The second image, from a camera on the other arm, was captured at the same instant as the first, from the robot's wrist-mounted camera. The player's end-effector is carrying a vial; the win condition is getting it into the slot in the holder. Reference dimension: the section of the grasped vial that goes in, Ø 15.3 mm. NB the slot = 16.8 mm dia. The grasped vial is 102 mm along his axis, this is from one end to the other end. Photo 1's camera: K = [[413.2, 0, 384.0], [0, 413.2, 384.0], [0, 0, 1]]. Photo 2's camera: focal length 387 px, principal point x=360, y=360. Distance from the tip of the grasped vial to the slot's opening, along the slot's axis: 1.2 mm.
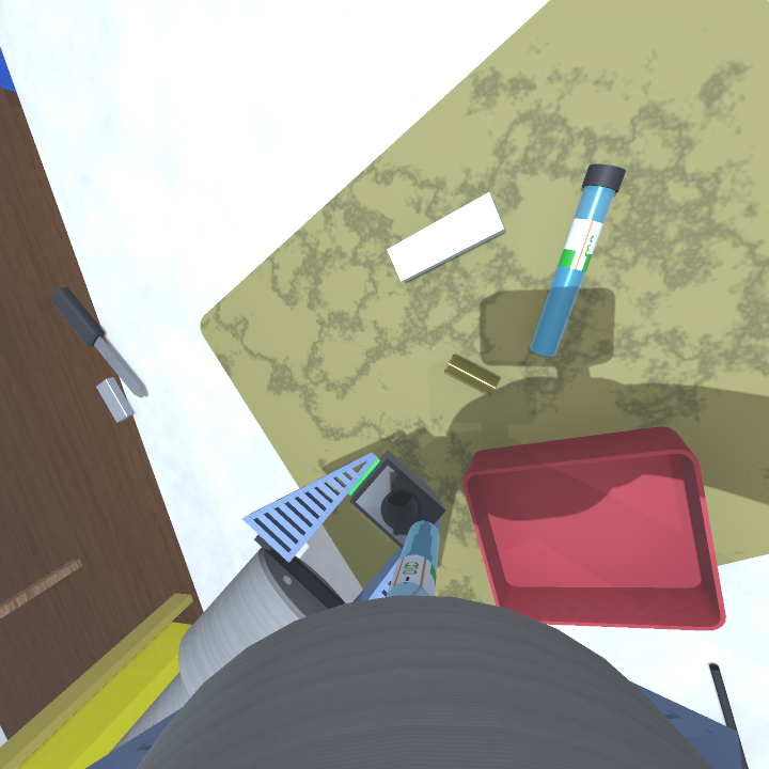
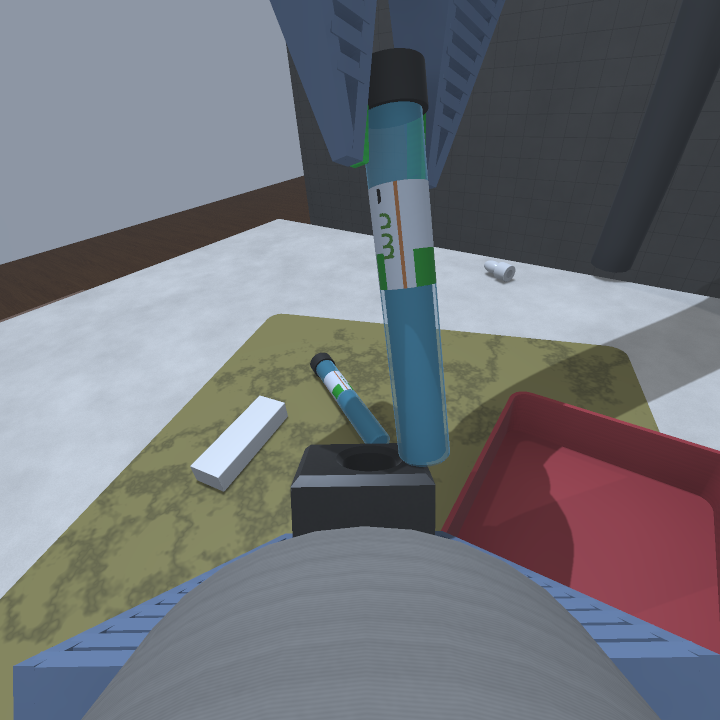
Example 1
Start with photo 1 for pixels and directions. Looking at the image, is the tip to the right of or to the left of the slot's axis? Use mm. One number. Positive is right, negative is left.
11.2
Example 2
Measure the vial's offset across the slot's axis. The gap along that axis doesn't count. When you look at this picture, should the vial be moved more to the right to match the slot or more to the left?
left
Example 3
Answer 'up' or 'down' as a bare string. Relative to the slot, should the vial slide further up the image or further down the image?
up
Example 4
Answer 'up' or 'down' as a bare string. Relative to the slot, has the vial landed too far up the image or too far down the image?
down
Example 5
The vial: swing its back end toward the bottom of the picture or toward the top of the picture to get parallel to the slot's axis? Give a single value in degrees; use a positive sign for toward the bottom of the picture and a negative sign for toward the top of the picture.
-0.1
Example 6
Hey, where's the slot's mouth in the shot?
x=401, y=509
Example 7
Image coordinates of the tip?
x=423, y=535
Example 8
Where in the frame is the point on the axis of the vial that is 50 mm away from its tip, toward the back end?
x=415, y=575
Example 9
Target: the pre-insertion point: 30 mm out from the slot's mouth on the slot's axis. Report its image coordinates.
x=403, y=526
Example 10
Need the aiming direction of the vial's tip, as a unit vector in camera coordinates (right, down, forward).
[0.16, 0.07, 0.99]
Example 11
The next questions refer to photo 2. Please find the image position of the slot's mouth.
x=369, y=457
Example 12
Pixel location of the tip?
x=424, y=455
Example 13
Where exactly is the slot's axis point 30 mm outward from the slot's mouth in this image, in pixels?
x=367, y=360
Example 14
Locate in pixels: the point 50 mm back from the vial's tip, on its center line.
x=407, y=288
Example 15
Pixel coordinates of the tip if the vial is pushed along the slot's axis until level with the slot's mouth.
x=424, y=458
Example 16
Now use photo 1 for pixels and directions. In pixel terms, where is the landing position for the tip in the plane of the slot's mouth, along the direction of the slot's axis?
x=423, y=535
